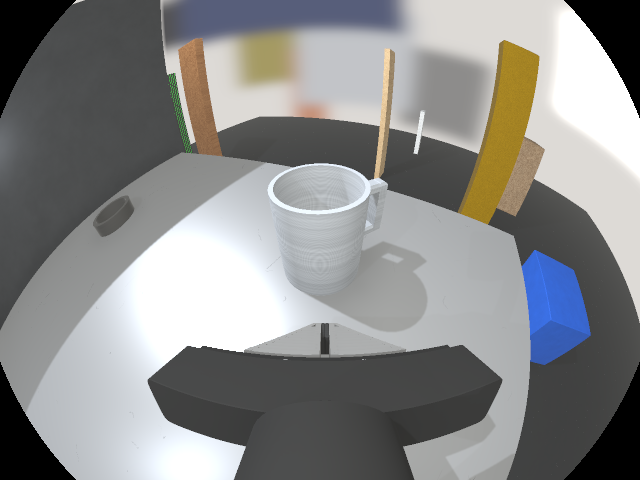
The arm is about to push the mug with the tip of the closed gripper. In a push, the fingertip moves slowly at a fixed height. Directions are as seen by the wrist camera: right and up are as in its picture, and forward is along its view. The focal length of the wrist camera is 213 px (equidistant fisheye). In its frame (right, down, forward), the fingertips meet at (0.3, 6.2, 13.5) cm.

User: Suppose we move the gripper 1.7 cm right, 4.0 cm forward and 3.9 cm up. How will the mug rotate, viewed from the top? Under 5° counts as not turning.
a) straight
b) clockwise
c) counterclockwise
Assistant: c

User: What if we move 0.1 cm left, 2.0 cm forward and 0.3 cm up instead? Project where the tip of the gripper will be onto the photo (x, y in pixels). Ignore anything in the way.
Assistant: (323, 317)

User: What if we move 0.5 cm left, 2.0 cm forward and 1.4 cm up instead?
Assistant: (317, 303)
